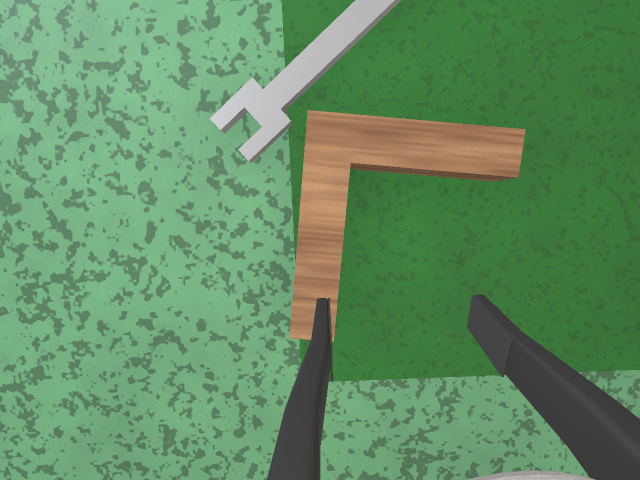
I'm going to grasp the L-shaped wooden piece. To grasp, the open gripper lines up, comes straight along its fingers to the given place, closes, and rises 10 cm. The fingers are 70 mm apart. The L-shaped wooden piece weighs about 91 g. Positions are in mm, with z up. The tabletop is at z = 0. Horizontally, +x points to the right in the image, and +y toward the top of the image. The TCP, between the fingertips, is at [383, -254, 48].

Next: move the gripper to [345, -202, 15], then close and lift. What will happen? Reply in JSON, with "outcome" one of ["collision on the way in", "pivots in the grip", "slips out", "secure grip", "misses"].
{"outcome": "secure grip"}
